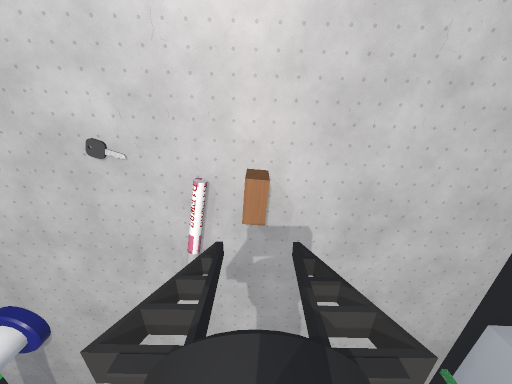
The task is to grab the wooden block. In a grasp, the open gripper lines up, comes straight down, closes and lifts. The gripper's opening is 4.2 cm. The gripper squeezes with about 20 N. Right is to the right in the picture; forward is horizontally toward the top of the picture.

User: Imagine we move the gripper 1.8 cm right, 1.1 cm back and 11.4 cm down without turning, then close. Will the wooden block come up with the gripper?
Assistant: No

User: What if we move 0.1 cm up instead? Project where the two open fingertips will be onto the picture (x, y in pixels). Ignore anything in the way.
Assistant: (223, 248) and (292, 249)

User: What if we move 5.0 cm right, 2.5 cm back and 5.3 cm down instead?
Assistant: (290, 233) and (337, 234)

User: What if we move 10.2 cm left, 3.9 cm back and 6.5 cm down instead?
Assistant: (133, 238) and (176, 238)

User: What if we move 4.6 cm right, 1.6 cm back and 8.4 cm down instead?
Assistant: (282, 208) and (323, 208)
